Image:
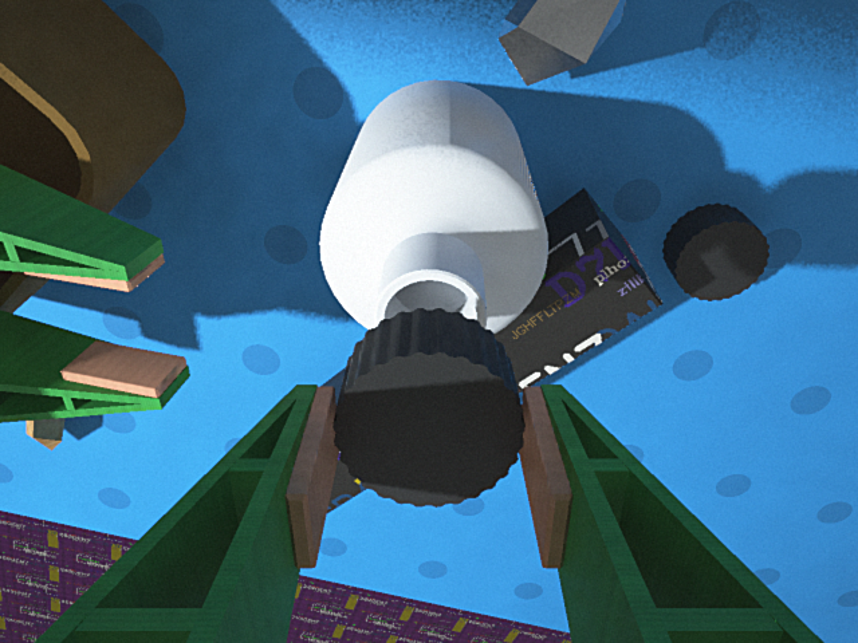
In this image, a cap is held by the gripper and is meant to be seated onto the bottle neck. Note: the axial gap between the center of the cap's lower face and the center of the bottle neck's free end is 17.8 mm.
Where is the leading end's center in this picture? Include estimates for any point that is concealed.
[429, 383]
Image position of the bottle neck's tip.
[430, 320]
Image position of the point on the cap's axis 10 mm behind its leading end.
[429, 422]
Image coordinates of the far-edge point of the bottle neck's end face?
[428, 363]
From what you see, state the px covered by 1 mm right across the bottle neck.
5.6
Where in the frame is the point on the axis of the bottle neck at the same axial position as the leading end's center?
[427, 383]
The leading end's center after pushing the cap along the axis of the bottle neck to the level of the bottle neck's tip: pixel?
[432, 320]
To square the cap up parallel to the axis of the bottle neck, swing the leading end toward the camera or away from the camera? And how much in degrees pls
toward, 6.7 degrees
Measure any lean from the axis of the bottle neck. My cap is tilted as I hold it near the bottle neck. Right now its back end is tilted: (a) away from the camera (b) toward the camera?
b
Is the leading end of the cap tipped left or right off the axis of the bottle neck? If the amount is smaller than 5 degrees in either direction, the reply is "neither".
neither
